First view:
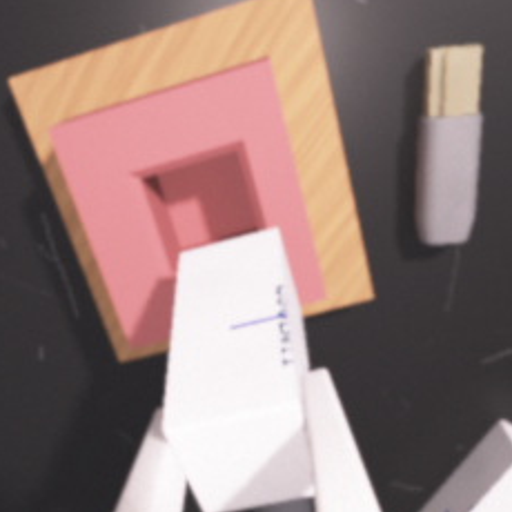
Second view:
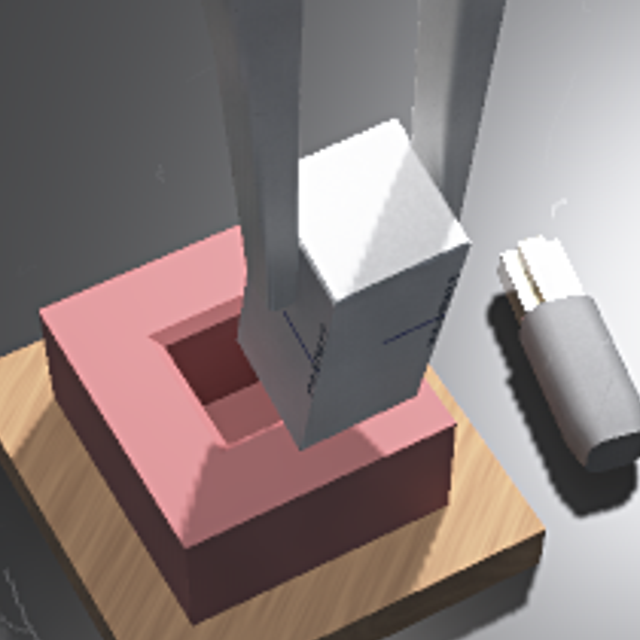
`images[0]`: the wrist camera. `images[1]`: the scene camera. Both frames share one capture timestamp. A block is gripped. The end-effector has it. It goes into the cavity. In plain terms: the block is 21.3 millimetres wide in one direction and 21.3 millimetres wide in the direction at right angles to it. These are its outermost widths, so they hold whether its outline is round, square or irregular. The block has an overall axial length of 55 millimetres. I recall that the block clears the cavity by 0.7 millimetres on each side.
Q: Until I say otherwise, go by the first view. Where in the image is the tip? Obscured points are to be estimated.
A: (242, 281)

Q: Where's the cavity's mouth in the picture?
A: (202, 216)

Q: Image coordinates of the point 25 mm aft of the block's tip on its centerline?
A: (244, 350)

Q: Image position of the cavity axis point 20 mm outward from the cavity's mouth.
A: (195, 239)

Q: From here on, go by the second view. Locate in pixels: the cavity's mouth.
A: (255, 361)

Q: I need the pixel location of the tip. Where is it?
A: (326, 369)

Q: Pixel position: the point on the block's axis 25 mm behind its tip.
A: (343, 303)

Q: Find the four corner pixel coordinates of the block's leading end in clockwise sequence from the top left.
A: (240, 342), (351, 291), (412, 396), (300, 448)

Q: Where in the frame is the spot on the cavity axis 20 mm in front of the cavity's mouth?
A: (252, 286)

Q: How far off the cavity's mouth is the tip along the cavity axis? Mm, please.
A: 11 mm

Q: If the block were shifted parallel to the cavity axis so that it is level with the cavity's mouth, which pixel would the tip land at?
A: (326, 408)

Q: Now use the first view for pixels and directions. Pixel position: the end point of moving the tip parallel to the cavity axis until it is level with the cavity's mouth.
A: (243, 266)

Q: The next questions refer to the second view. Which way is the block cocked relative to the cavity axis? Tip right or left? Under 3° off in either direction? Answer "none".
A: Left

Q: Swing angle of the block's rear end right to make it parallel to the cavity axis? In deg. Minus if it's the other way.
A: -5.1

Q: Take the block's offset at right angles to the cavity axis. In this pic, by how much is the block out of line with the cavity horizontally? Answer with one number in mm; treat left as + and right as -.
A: -12 mm

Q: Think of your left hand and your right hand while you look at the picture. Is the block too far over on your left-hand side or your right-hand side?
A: It's too far over on the right-hand side.

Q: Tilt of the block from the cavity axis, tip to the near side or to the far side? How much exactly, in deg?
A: 13.0° to the far side

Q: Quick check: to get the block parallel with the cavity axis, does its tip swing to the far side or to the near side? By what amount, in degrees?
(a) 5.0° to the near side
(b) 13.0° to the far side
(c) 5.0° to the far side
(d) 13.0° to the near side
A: d

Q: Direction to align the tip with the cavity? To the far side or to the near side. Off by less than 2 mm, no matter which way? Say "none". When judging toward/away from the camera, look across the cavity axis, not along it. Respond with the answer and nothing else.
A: Far side

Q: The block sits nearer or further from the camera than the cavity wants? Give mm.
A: Nearer, 10 mm.
